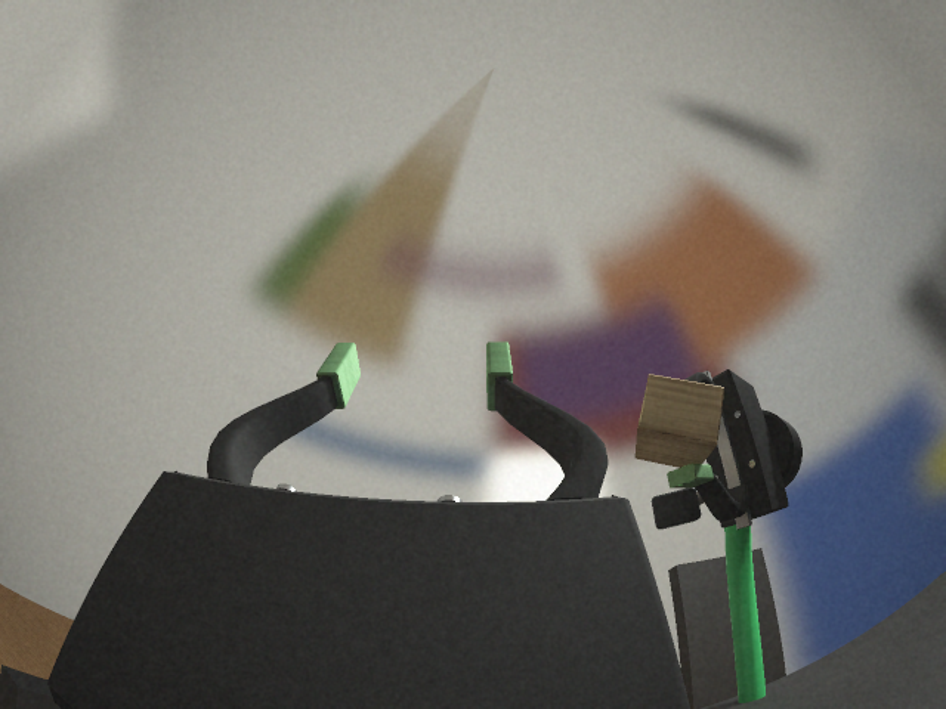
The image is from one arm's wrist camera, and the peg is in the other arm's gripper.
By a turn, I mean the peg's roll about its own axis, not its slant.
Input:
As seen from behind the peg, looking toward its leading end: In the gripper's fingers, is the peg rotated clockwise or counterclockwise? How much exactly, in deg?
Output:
25 degrees counterclockwise
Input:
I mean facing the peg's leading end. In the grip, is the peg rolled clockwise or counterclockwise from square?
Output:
Clockwise
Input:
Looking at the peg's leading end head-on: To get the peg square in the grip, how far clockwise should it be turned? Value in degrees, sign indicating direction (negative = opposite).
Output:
-25
